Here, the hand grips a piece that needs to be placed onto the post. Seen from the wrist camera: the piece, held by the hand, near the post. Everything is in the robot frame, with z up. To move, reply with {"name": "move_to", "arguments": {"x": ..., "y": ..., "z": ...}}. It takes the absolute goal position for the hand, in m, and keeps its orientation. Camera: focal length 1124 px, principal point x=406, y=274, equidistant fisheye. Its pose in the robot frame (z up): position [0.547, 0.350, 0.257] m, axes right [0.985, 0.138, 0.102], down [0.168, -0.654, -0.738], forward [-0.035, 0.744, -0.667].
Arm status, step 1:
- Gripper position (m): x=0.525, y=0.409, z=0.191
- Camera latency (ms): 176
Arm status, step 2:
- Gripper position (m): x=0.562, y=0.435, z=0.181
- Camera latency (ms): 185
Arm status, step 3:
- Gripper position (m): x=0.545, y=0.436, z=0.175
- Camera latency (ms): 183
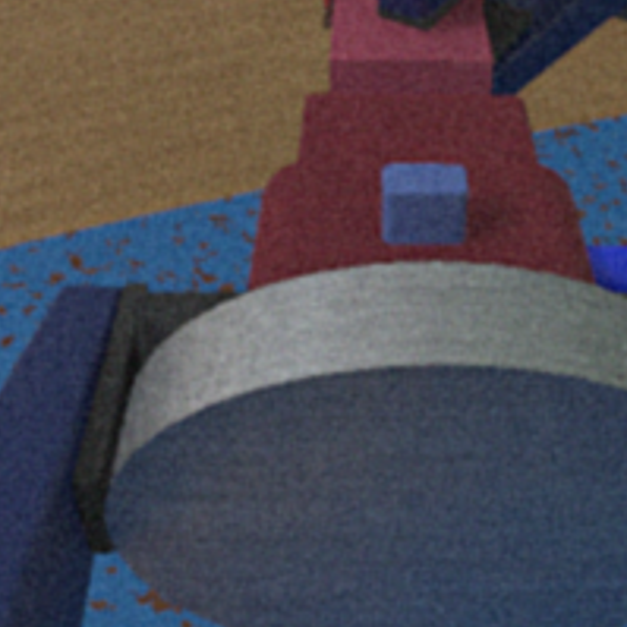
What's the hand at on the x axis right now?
0.545 m
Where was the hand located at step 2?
x=0.562, y=0.435, z=0.181
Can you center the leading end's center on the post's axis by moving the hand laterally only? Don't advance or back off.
{"name": "move_to", "arguments": {"x": 0.545, "y": 0.436, "z": 0.177}}
